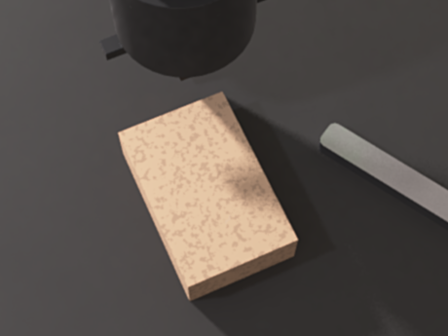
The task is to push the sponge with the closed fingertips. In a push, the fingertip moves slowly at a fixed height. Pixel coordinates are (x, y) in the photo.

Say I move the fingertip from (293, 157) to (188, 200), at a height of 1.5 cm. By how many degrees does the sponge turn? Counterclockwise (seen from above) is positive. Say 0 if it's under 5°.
0

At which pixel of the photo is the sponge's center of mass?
(206, 194)
